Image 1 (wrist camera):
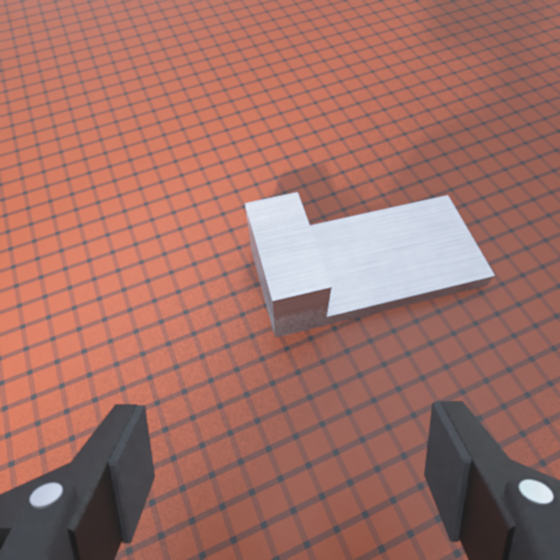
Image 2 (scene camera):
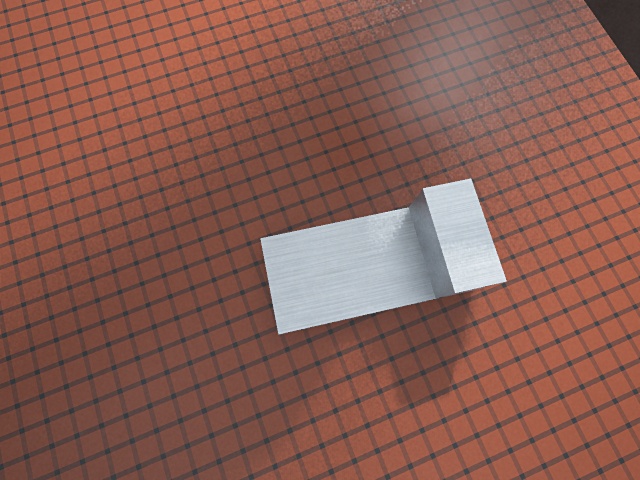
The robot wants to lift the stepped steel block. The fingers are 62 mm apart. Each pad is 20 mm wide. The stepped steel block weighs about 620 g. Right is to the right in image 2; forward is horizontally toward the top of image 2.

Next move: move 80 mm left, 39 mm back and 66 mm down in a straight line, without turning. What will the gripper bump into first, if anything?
Nothing
